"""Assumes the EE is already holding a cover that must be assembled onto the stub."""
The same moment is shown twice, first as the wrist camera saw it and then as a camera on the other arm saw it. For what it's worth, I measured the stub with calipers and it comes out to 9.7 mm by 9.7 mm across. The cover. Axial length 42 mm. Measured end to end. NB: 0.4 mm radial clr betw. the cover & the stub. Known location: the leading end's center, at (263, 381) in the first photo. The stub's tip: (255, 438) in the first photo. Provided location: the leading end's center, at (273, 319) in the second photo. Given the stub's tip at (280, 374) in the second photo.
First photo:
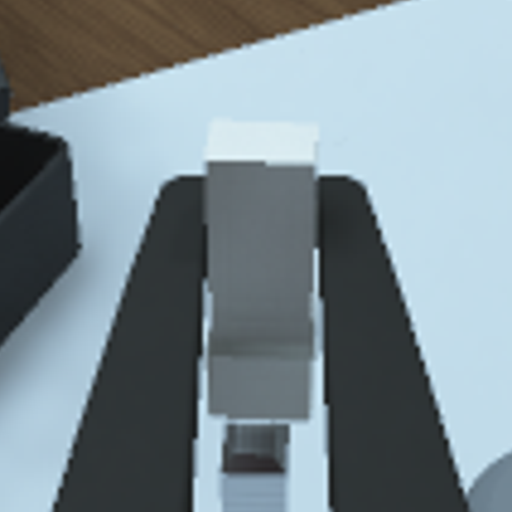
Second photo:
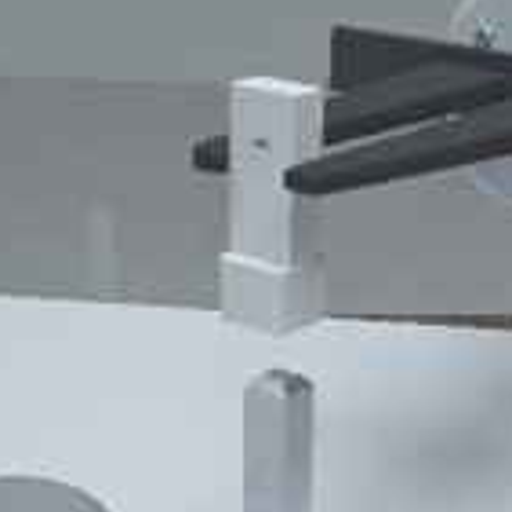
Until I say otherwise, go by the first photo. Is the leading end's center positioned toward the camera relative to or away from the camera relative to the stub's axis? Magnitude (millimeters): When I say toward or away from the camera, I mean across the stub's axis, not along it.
away, 1 mm
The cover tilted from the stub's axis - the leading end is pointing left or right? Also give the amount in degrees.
0.0 degrees
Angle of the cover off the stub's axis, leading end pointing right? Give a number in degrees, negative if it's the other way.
0.0
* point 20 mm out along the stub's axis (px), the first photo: (254, 339)
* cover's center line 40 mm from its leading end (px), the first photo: (262, 153)
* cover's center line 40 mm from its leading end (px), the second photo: (277, 96)
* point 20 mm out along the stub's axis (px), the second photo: (282, 272)
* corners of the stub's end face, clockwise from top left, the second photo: (259, 375), (277, 366), (300, 374), (283, 382)
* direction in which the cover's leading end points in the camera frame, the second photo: [-0.07, 0.87, 0.48]
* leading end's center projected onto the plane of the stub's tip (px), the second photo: (272, 374)
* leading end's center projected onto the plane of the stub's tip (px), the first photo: (263, 434)
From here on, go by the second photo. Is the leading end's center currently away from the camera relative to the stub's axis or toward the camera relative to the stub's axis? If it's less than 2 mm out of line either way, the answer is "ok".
ok
